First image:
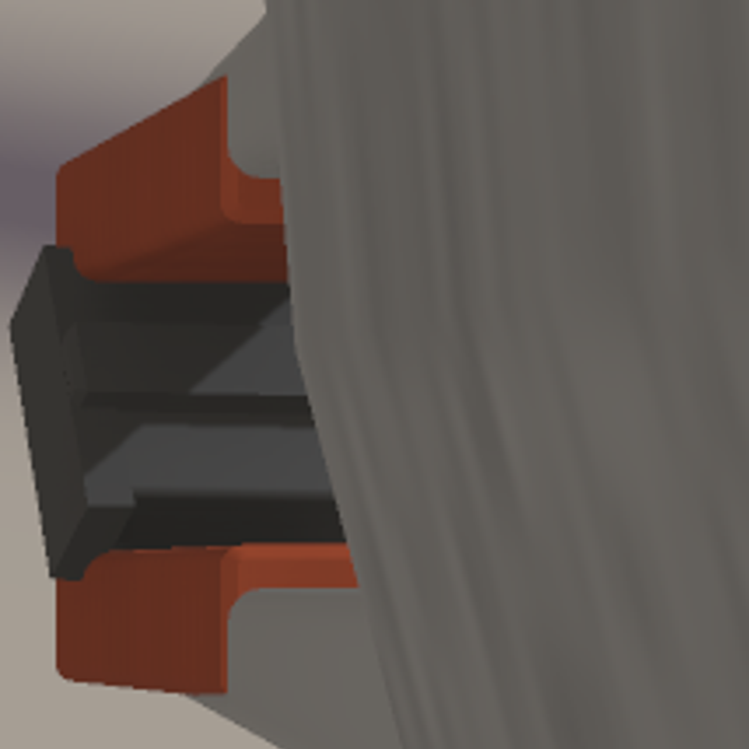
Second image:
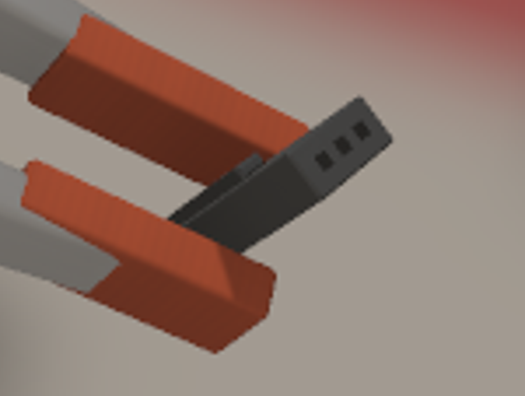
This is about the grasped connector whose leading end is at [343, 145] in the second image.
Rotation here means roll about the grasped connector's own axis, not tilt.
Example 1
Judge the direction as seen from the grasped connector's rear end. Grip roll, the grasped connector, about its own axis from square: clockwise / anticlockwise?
Anticlockwise

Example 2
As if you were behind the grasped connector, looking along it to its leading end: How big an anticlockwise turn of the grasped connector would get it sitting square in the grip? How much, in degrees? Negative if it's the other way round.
-31

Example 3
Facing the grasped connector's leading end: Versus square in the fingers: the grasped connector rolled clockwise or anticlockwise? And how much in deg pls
Clockwise, 31 degrees
